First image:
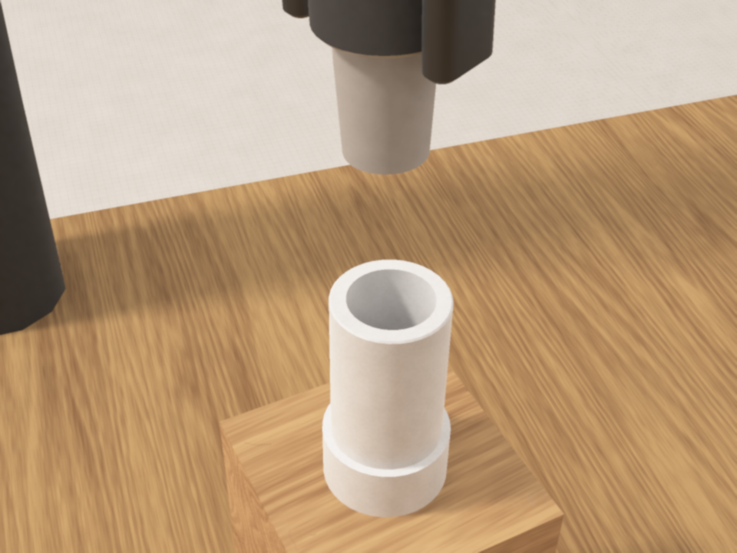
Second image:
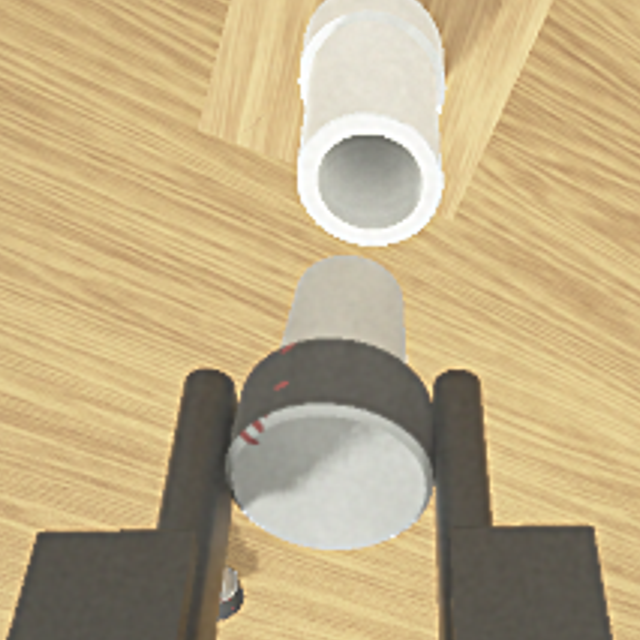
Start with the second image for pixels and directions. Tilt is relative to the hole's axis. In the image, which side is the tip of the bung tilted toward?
Right

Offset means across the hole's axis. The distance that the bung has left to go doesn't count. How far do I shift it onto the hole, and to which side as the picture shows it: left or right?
2.7 mm to the right

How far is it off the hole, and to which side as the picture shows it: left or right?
2.7 mm to the left
